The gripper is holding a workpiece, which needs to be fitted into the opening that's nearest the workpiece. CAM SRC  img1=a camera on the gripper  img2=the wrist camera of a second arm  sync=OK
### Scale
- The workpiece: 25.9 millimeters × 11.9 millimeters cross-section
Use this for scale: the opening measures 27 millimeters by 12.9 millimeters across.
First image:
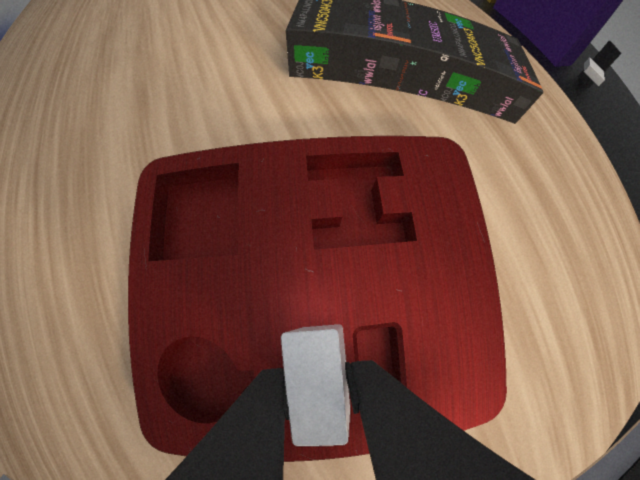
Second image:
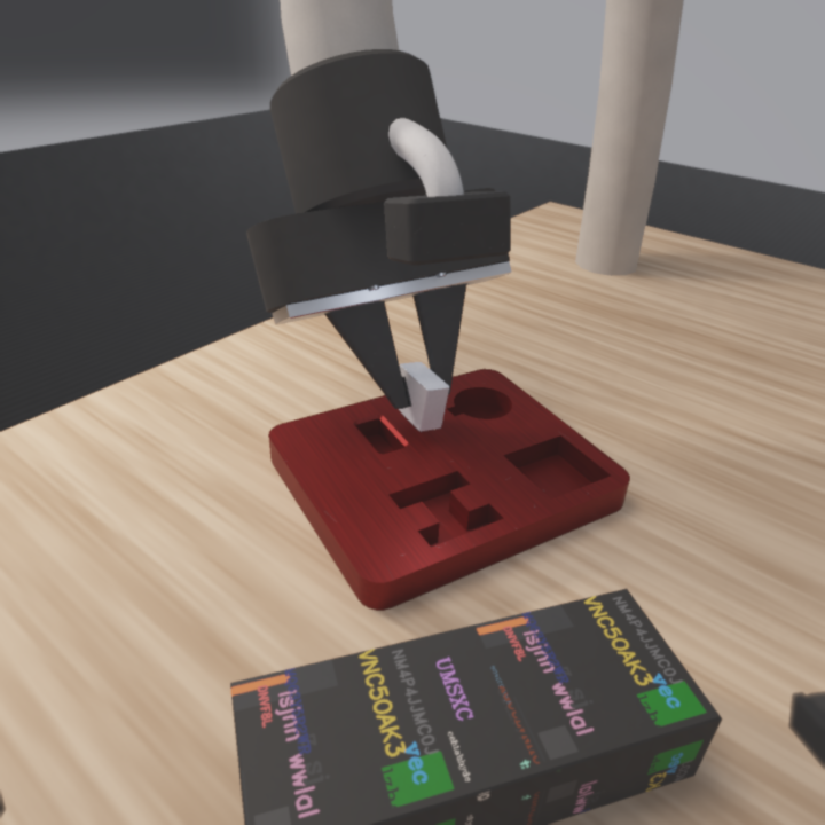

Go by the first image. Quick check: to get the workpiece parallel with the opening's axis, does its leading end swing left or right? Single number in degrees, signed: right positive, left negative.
-8
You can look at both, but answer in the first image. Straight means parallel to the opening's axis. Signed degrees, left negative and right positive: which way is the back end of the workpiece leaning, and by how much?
-8°
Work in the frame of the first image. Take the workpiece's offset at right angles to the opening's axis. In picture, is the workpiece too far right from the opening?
No
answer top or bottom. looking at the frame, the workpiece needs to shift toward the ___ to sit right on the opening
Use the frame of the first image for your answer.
bottom
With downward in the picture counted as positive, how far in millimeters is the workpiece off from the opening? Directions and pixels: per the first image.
-2.1 mm
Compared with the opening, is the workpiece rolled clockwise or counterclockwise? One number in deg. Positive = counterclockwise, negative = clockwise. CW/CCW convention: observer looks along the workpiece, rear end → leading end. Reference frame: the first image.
0
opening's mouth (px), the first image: (381, 371)
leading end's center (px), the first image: (325, 371)
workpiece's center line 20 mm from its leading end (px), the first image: (315, 390)
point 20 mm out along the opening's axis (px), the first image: (400, 385)
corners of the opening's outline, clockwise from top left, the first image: (356, 331), (397, 326), (403, 406), (364, 413)
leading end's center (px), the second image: (416, 415)
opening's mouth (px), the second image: (380, 433)
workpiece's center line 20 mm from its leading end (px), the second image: (423, 378)
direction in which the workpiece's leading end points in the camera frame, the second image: [-0.16, 0.86, 0.49]
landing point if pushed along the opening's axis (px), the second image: (416, 427)
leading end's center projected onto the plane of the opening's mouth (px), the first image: (324, 366)
